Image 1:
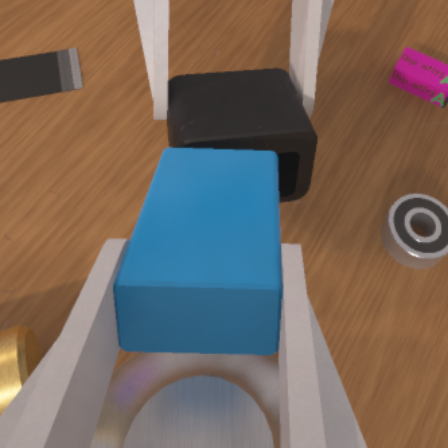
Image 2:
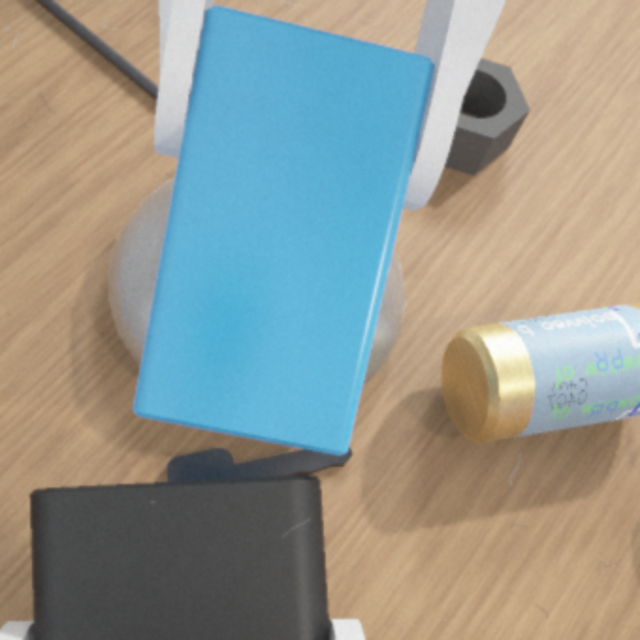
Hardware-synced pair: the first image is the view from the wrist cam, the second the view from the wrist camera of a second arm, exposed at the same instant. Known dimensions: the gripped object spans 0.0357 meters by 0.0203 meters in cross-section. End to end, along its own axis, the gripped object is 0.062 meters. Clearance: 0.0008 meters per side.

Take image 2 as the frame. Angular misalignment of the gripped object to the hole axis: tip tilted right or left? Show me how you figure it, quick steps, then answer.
Tip at (238, 428)
50 mm back along its center line: (298, 130)
If it were straight, that would be at (223, 150)
The difference has a component of 69.9 px right
At about 5.84 px/mm, that's 69.9 / 5.84 = 12.0 mm
Its rear end leans asin(12.0 / 50) = 14° that way, so its tip points left
=> left
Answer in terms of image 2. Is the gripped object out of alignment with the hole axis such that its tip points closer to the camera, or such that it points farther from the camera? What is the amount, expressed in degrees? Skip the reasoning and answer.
farther, 14 degrees
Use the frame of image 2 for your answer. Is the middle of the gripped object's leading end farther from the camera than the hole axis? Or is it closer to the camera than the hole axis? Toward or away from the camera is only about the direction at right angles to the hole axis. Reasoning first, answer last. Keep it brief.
Image 2: tip at (238, 428), hole at (179, 485)
Image 1: tip at (220, 176), hole at (246, 179)
Let g be the gap along the axis, d the offset away from image 2's camera, and s the offset to the right in image 2
s ≈ 11.0 mm
In image 2 it looks 9.4 mm out along the axis: 1.0 g - 0.04 d = 9.4
In image 1 it looks -3.3 mm out along the axis: 0.72 g + 0.67 d - 0.18 s = -3.3
Solving: g = 8.9 mm, d = -11.6 mm
=> closer
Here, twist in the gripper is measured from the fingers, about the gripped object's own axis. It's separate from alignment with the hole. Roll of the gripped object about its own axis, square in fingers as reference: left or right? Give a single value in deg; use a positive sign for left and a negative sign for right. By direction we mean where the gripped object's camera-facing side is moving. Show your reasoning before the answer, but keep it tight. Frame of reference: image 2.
Across its tip, its midline runs from (140, 409) to (333, 447)
Square in the fingers, that would run from (140, 409) to (333, 447)
So it's rolled about 0°
=> 0
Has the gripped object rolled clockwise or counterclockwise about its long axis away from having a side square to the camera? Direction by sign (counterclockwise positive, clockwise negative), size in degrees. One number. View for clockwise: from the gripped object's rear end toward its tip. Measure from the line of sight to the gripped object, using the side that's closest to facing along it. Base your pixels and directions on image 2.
4
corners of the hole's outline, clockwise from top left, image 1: (191, 162), (300, 150), (294, 195), (192, 208)
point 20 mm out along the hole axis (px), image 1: (258, 223)
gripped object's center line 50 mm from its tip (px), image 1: (204, 283)
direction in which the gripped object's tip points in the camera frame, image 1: [-0.01, -0.42, 0.91]
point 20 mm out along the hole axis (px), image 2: (174, 379)
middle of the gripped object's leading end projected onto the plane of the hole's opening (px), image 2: (240, 480)
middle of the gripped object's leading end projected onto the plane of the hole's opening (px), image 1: (216, 157)
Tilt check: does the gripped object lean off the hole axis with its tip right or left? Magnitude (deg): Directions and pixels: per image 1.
right, 10 degrees
